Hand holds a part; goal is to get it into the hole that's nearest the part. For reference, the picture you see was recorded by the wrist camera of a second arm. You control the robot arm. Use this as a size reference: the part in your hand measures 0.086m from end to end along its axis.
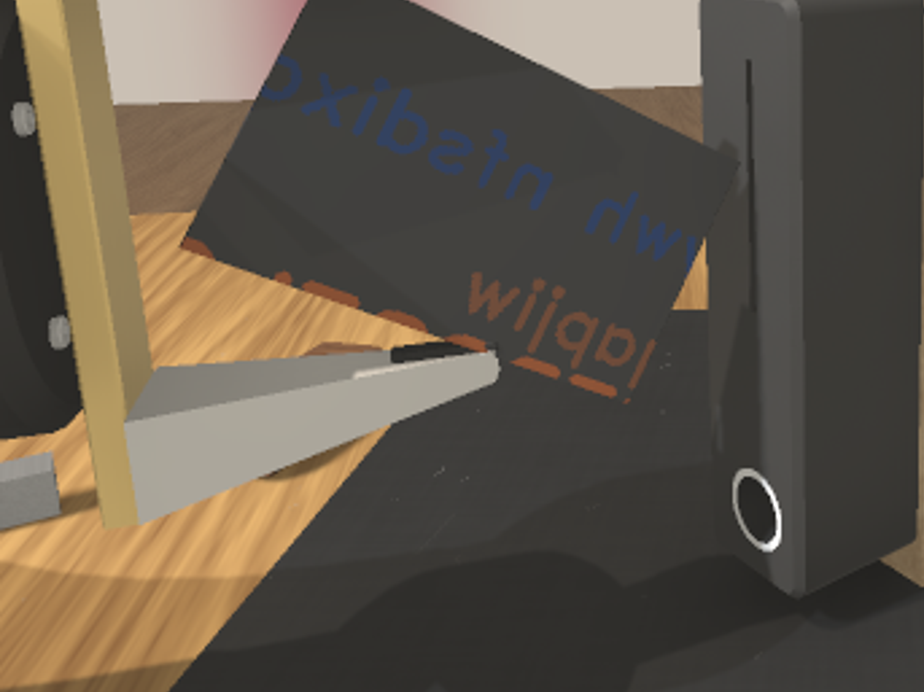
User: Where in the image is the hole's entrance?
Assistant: (750, 189)
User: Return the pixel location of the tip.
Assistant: (684, 281)
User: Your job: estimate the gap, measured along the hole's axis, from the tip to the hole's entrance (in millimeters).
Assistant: 17 mm
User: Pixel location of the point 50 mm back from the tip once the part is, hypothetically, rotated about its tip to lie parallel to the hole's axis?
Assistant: (445, 342)
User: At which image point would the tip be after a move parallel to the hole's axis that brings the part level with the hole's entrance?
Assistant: (752, 263)
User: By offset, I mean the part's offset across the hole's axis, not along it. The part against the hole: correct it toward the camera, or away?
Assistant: toward the camera
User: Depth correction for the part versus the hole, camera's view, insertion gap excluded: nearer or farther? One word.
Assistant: nearer
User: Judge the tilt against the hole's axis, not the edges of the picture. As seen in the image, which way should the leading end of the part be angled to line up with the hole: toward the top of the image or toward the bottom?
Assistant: top
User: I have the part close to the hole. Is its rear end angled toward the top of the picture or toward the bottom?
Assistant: Top
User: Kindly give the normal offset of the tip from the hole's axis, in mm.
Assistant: 16 mm
